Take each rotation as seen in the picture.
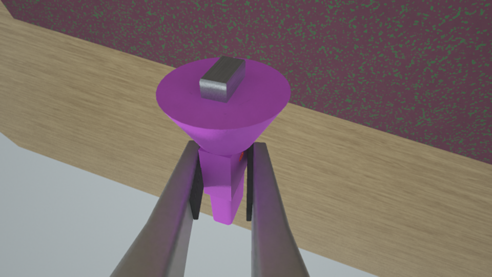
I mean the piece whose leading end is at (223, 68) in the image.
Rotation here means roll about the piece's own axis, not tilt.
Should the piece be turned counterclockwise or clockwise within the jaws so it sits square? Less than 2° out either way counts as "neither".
counterclockwise
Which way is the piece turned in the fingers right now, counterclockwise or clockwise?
clockwise
